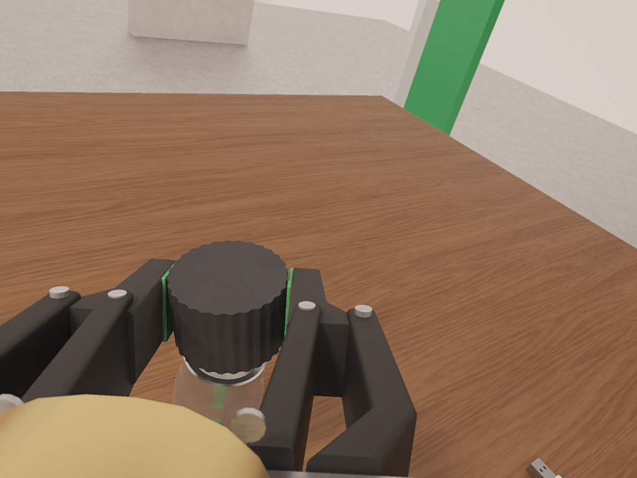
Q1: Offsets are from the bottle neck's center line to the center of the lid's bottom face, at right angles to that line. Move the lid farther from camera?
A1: Yes
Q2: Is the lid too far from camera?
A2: No
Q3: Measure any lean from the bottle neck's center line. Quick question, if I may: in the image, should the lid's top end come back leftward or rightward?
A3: It should come back 10° rightward.
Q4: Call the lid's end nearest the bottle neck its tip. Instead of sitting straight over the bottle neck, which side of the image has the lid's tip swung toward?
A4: Right
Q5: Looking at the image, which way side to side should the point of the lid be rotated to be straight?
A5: Left
